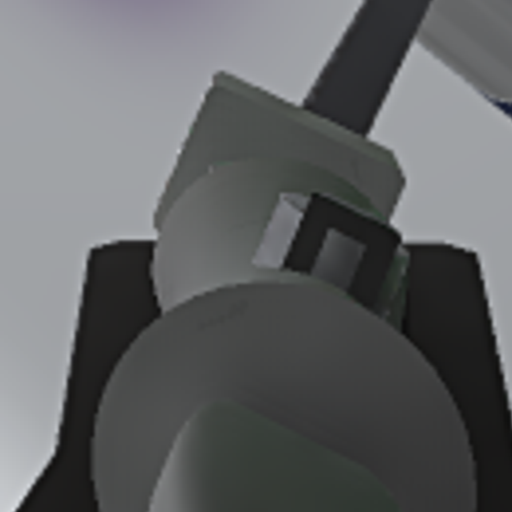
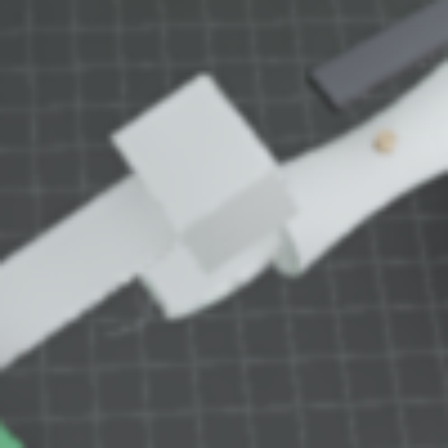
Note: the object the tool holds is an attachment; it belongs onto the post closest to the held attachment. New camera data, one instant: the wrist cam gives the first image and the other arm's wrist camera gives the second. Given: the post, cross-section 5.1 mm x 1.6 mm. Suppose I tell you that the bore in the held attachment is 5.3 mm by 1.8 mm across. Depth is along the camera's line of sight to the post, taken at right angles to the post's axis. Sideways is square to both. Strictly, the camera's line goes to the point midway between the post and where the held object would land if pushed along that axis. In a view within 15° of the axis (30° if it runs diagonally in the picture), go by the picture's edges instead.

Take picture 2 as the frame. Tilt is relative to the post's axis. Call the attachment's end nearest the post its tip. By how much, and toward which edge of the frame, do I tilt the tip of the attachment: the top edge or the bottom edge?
4° toward the bottom edge

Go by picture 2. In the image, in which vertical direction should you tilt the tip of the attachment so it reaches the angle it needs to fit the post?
Down

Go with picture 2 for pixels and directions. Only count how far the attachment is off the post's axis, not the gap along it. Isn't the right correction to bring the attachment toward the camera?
No

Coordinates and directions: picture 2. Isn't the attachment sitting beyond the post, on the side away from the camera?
No

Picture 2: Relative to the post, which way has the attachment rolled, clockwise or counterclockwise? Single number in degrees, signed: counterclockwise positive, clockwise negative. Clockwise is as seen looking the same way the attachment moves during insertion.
+14

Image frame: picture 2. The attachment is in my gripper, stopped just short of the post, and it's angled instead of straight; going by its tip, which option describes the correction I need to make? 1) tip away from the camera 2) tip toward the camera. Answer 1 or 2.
1

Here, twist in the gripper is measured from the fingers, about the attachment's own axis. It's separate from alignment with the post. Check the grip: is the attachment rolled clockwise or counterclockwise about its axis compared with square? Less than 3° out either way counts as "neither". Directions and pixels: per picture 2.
clockwise
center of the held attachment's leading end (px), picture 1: (278, 177)
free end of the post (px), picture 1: (326, 135)
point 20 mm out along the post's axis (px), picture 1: (267, 245)
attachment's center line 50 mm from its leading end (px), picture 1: (280, 351)
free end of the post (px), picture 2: (321, 92)
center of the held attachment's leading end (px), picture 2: (253, 142)
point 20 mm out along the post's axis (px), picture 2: (143, 194)
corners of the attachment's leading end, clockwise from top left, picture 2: (203, 70), (277, 164), (302, 214), (231, 123)
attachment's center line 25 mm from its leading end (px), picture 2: (26, 297)
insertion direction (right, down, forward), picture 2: [0.84, -0.47, 0.27]
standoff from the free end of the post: 9.0 mm
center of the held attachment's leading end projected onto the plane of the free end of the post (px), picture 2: (331, 97)
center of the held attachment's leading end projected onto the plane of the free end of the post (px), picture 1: (304, 132)

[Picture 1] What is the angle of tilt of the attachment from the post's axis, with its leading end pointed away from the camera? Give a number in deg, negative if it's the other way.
+17
